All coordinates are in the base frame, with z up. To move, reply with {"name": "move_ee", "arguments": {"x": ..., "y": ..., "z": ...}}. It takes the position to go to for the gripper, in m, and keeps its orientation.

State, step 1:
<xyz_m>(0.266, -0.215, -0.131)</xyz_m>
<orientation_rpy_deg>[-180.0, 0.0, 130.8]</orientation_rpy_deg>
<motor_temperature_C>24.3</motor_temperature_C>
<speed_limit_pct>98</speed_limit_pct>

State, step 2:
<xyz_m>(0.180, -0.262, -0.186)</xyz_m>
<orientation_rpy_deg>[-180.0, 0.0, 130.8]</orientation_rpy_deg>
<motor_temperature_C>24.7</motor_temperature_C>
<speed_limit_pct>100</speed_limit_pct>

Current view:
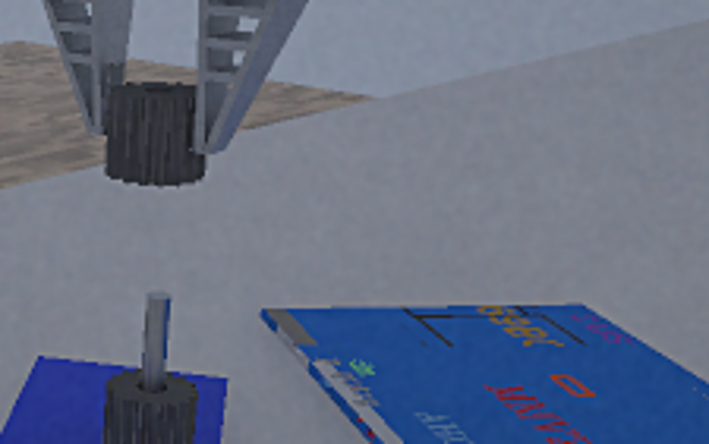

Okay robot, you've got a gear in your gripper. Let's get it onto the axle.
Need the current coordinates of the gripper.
(0.180, -0.262, -0.186)

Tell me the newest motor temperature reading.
24.7 C

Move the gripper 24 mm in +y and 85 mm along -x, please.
{"name": "move_ee", "arguments": {"x": 0.095, "y": -0.238, "z": -0.186}}
